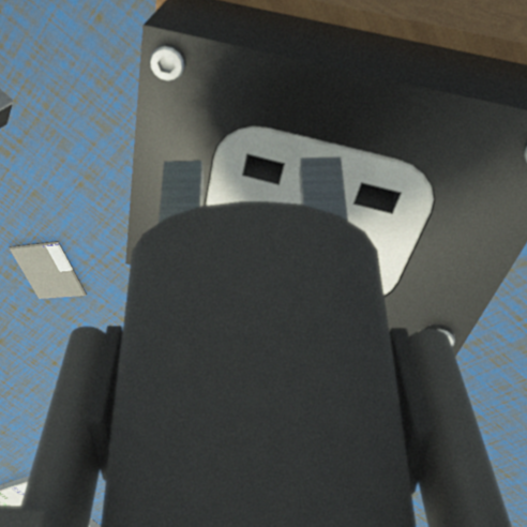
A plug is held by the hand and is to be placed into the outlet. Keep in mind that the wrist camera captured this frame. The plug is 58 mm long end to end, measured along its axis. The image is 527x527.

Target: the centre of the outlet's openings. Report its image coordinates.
(307, 221)
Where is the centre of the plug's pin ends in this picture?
(251, 199)
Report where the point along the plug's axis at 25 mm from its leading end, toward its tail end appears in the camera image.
(252, 328)
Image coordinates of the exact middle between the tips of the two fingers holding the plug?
(252, 358)
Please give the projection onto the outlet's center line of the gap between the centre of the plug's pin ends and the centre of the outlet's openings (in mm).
13.3 mm
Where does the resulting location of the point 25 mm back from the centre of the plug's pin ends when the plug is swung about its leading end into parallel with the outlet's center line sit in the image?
(217, 294)
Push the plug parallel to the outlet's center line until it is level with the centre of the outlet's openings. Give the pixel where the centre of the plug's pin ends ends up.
(265, 161)
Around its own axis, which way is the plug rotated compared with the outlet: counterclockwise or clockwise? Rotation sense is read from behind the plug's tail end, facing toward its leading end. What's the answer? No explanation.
counterclockwise
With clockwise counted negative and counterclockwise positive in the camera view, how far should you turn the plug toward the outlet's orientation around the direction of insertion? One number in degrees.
-9°
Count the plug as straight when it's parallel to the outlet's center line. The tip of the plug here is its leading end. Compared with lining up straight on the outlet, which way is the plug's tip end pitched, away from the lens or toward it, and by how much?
Toward the lens, 16°
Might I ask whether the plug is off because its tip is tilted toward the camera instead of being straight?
Yes
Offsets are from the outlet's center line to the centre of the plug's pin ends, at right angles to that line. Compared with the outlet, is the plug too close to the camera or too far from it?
Too close
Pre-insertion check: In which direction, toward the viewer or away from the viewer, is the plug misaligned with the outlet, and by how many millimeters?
Toward the viewer, 11.4 mm
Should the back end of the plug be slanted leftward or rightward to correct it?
It should be slanted leftward.
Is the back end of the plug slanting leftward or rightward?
It slants rightward.
